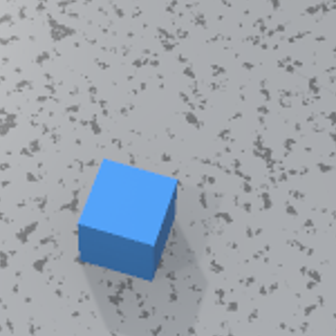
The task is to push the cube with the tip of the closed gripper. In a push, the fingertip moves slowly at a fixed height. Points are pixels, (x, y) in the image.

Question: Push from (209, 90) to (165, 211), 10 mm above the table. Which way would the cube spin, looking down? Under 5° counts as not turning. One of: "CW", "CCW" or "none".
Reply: CW
